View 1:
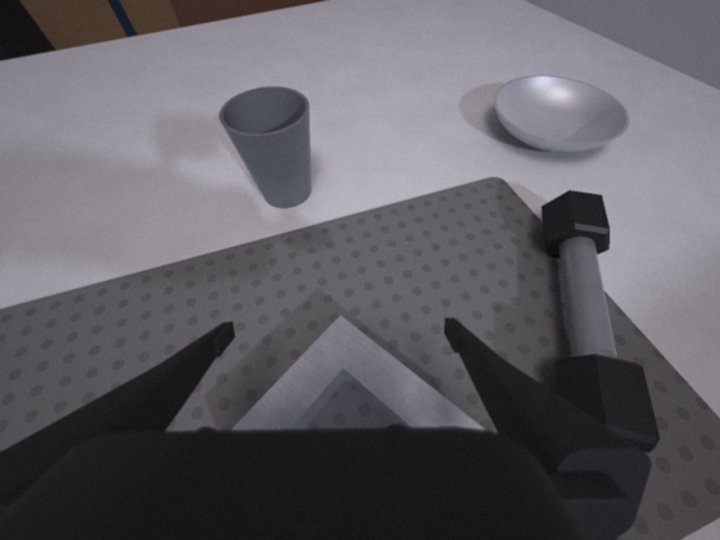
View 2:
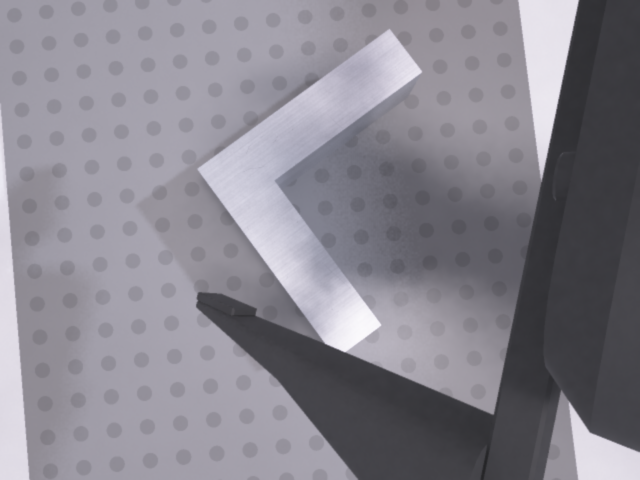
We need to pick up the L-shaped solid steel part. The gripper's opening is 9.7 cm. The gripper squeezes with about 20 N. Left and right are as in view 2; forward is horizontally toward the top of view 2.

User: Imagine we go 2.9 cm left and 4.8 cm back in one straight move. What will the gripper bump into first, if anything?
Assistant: Nothing
